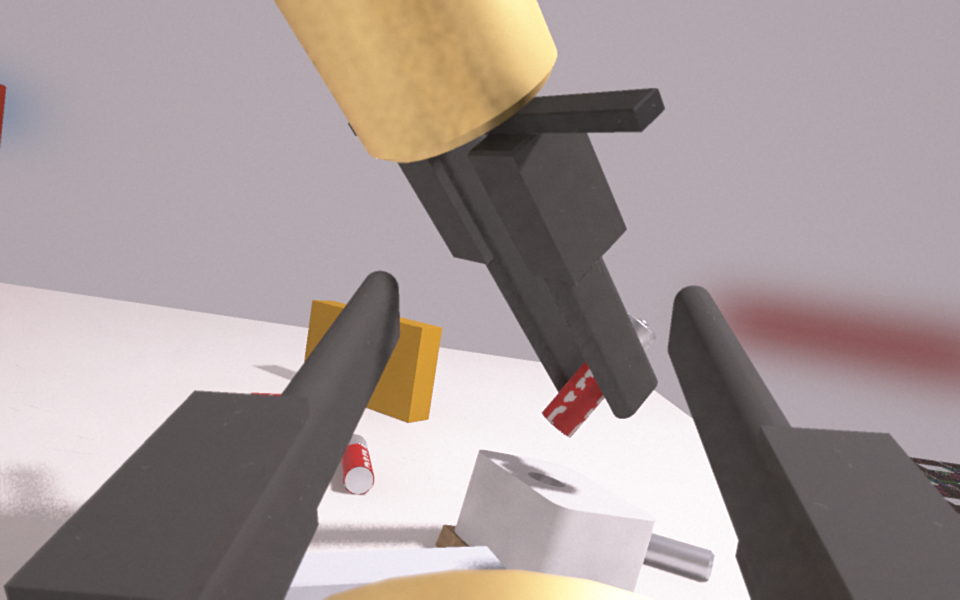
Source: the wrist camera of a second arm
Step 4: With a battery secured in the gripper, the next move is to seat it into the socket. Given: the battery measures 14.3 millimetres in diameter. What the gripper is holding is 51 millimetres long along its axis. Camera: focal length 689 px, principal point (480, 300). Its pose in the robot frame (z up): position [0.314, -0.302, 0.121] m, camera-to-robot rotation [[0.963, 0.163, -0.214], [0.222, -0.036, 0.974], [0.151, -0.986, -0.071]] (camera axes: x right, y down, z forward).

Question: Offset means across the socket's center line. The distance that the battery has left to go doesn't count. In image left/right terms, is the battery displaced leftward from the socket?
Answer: Yes
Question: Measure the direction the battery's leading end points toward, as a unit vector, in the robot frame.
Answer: [-0.50, -0.14, -0.85]
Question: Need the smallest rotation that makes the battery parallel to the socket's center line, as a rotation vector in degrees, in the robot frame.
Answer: [2, -23, 2]
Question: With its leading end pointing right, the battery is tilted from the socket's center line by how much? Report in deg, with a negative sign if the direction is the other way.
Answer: -23
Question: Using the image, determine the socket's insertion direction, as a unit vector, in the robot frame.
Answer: [-0.12, -0.11, -0.99]
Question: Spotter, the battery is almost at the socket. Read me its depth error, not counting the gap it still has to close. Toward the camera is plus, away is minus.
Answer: +3.4 mm
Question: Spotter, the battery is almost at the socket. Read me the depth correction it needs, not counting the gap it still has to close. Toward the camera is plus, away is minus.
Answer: -3.4 mm
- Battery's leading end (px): (555, 425)
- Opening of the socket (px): (546, 479)
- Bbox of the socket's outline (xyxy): [527, 472, 565, 487]
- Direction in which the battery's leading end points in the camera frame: [-0.65, 0.76, 0.04]
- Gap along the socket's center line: 21.0 mm
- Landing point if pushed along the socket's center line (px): (539, 479)
